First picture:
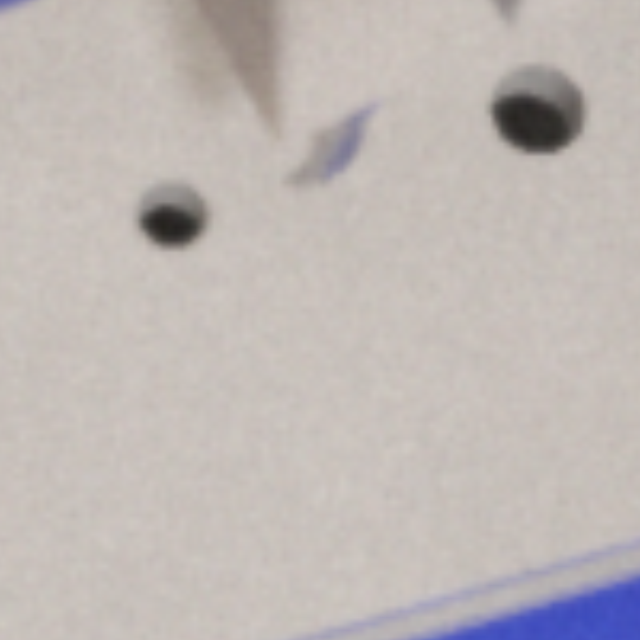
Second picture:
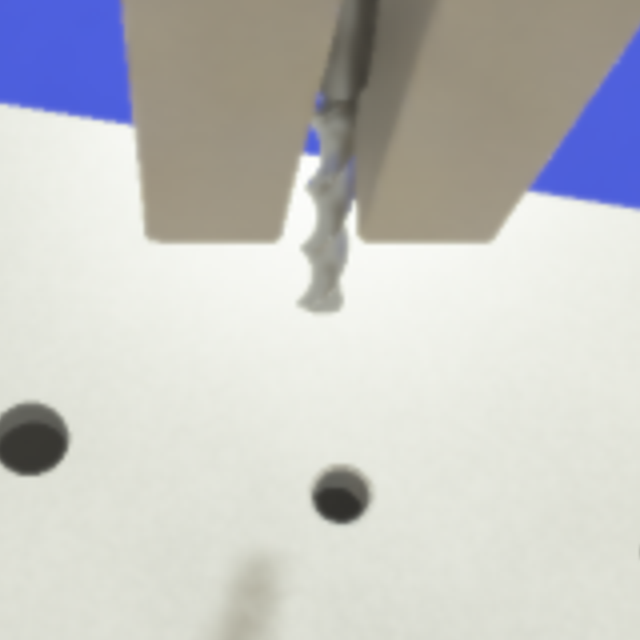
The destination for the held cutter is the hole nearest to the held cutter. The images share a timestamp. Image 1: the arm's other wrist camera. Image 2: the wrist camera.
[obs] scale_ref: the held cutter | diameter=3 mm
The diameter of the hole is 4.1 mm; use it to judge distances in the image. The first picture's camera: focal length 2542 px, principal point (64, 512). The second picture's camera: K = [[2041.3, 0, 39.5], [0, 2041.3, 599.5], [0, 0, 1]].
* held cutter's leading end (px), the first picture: (312, 174)
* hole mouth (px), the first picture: (172, 211)
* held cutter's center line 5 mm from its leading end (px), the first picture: (331, 138)
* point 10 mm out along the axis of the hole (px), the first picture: (184, 147)
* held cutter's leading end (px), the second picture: (319, 304)
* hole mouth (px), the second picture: (341, 495)
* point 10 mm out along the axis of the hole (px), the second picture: (357, 449)
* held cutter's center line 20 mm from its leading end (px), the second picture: (333, 145)
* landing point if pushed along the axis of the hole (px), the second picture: (295, 404)
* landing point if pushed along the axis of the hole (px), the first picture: (276, 288)
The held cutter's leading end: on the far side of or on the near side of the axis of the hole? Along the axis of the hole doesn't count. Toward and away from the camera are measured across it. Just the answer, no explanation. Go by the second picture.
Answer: far side
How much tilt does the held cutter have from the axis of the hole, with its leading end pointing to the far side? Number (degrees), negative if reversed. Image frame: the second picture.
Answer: -1
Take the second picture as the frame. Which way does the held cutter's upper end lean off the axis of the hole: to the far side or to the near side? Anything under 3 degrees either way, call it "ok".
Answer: ok
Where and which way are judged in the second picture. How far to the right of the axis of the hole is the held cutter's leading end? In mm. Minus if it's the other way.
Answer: -4.9
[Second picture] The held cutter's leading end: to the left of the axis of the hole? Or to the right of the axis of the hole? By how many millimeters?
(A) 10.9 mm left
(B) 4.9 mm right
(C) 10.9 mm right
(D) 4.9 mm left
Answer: D
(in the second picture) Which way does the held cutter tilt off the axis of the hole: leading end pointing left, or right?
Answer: right
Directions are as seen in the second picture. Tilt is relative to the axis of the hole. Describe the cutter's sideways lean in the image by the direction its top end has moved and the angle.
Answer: Left, 3°
